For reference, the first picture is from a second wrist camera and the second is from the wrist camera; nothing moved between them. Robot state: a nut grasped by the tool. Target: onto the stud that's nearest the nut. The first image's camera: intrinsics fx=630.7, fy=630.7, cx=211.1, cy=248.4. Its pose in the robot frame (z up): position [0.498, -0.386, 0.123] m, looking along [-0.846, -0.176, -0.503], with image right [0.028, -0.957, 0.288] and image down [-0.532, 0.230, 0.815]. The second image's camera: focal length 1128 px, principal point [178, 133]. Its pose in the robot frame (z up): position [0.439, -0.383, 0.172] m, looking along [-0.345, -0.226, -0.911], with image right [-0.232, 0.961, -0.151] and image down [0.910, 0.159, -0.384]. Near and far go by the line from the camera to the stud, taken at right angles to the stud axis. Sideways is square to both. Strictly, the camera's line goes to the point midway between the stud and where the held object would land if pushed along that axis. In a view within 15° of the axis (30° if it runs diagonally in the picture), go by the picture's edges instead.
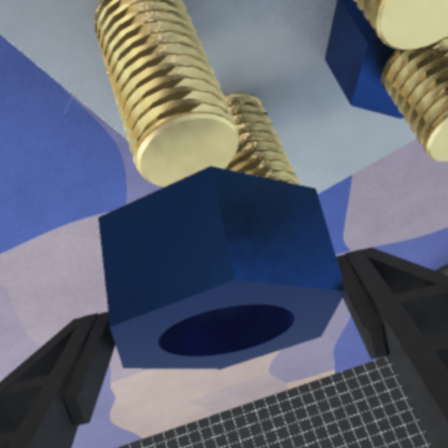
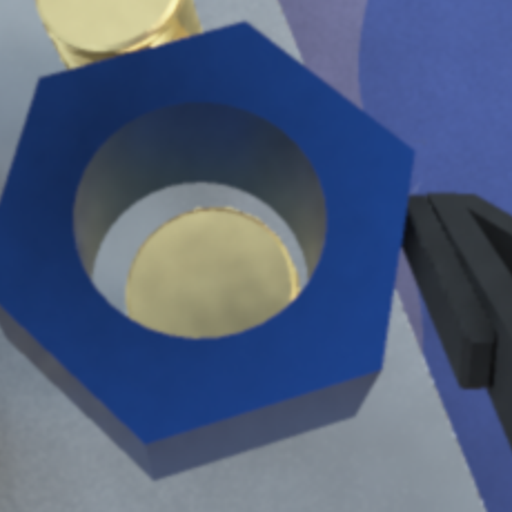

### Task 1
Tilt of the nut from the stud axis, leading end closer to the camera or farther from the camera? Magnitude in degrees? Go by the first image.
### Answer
Closer, 3.2°
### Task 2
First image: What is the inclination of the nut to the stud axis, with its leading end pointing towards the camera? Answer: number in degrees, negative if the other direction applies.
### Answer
+3.2
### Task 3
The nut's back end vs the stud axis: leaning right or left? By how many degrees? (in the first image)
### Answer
Left, 7.5°
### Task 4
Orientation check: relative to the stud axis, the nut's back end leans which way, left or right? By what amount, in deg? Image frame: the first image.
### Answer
Left, 7.5°
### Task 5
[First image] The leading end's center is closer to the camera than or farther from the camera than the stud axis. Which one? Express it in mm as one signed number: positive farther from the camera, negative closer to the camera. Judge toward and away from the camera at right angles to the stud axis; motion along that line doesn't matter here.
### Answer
-4.6
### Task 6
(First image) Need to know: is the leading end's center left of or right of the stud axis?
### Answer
Left
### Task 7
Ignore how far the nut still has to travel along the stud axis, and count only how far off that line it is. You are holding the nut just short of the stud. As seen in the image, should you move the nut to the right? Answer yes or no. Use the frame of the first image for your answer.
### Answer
Yes
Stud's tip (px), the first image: [189, 155]
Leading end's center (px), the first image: [207, 231]
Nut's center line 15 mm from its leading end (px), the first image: [224, 319]
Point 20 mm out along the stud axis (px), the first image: [222, 245]
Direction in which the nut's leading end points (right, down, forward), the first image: [-0.17, -0.88, 0.45]
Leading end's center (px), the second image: [200, 282]
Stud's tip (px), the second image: [209, 288]
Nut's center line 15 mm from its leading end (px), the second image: [199, 223]
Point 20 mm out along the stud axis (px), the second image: [183, 233]
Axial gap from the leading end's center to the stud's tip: 19.4 mm
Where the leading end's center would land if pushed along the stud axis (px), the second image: [223, 328]
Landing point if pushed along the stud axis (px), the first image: [175, 142]
